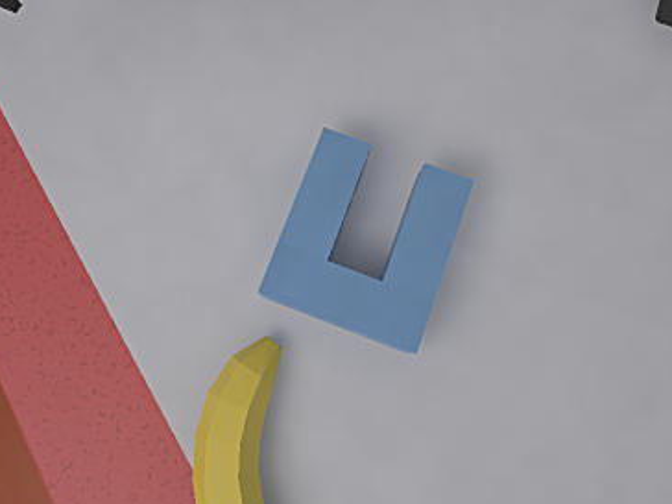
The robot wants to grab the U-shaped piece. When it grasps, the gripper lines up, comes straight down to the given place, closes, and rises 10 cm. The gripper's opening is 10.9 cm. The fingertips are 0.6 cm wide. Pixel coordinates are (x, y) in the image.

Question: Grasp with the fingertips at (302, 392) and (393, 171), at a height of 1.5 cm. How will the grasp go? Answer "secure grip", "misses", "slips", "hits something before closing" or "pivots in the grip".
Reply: secure grip
